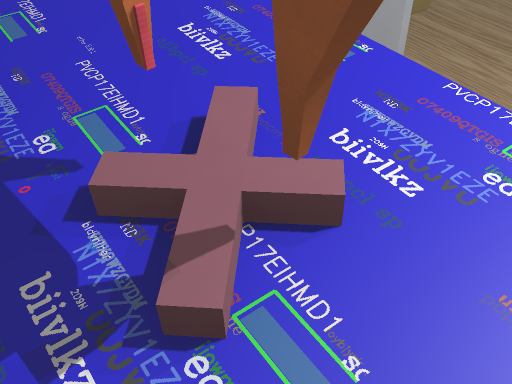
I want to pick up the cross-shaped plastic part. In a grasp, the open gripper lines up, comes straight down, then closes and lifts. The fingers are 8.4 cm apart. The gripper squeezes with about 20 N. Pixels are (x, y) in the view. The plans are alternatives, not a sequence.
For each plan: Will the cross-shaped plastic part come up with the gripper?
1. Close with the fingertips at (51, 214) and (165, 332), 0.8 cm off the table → No
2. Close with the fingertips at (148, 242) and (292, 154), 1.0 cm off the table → Yes
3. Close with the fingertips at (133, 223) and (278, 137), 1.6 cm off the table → Yes
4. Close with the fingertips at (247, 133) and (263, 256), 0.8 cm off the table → No
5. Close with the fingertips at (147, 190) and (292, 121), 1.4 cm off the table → No
